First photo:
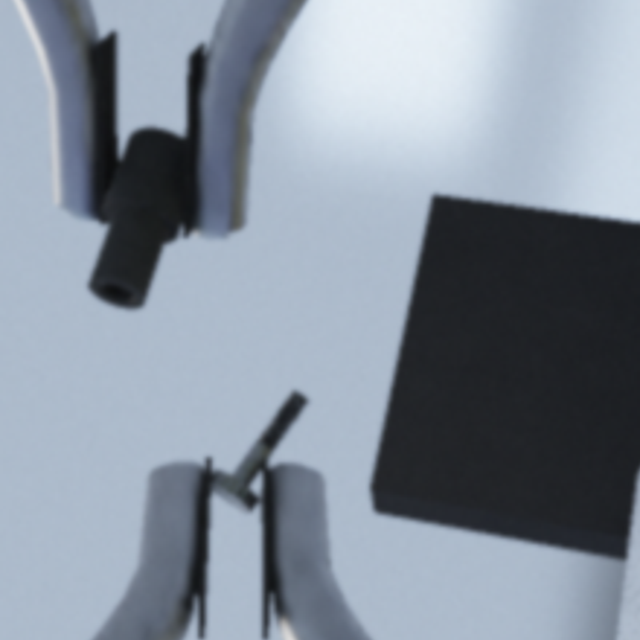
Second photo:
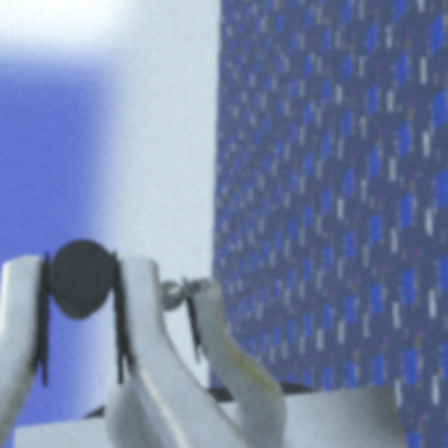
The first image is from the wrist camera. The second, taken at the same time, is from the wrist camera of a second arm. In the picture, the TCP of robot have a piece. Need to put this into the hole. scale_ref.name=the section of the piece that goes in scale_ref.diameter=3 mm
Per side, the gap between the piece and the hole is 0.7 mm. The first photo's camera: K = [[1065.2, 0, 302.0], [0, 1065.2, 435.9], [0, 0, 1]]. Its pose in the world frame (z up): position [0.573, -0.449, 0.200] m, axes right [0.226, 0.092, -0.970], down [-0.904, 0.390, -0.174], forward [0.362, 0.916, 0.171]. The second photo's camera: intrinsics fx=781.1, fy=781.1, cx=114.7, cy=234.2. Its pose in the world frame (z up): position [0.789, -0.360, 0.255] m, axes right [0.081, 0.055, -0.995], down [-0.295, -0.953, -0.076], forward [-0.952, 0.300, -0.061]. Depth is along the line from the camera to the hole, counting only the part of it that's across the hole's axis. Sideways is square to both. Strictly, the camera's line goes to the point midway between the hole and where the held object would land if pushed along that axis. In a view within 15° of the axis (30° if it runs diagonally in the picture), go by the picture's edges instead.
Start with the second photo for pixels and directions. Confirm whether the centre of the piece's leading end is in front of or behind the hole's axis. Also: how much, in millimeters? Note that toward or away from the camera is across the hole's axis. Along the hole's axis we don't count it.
17.6 mm behind

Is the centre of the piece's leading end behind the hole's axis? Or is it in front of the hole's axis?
Behind

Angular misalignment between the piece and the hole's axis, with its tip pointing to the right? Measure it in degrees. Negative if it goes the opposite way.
19

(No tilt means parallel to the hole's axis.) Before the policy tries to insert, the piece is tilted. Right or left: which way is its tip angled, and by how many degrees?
Right, 19 degrees
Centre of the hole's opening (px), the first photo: (116, 294)
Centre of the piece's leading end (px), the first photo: (300, 396)
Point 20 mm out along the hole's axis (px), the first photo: (71, 426)
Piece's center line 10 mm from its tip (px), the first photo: (259, 454)
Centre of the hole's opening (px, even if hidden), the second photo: (77, 300)
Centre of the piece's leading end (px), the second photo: (205, 283)
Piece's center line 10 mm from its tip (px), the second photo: (181, 291)
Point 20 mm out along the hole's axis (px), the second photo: (74, 319)
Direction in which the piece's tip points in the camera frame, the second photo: [0.43, -0.23, -0.87]
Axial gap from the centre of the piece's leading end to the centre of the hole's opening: 7.1 mm
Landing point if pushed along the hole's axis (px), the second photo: (212, 275)
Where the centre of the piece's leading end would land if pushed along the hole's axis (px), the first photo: (312, 350)

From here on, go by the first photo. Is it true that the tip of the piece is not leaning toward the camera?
No

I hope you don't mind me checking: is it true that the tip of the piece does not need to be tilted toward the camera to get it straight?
Yes
